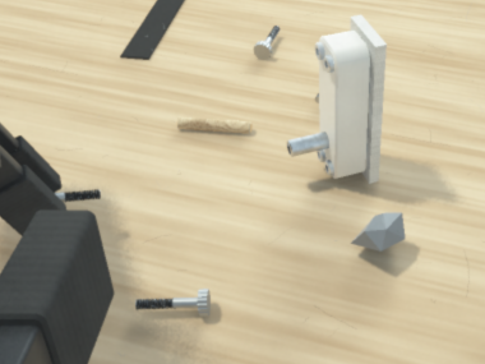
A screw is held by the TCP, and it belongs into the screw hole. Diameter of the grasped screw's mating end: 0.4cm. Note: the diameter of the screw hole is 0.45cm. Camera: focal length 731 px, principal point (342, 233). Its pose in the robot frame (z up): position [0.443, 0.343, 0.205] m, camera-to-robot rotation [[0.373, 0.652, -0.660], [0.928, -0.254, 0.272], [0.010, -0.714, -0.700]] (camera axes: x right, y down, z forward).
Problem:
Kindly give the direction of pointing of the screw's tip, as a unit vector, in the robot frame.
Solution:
[-0.10, 0.96, -0.26]
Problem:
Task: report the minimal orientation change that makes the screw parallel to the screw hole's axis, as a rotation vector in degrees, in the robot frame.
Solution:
[15, 0, -6]
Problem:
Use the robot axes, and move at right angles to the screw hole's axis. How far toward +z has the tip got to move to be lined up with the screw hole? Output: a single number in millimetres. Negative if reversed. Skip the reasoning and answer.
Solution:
0.2
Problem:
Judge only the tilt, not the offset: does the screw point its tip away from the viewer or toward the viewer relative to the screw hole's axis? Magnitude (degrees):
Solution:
Can't tell exactly from this view: probably between 9° toward and 23° away. A closer look or another angle would help.
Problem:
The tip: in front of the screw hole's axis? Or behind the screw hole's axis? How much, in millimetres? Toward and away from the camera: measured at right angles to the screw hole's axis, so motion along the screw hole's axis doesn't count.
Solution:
Unclear from this view: probably between 7.0 mm in front and 3.0 mm behind. A closer look or another angle would help.
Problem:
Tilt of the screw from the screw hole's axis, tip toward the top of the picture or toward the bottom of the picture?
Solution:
down
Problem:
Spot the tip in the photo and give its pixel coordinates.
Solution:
(99, 194)
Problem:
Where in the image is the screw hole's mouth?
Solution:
(288, 148)
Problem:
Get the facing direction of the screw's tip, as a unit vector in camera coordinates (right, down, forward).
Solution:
[0.85, -0.12, 0.51]
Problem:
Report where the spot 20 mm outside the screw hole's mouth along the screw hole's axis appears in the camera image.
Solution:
(242, 159)
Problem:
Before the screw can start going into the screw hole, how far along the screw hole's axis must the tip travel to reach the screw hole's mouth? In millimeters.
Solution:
76.7 mm
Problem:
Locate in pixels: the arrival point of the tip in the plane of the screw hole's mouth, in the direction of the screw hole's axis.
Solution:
(289, 149)
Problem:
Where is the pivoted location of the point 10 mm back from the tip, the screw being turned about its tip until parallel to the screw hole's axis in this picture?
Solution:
(73, 200)
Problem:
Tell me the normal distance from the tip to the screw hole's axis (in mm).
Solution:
0.2
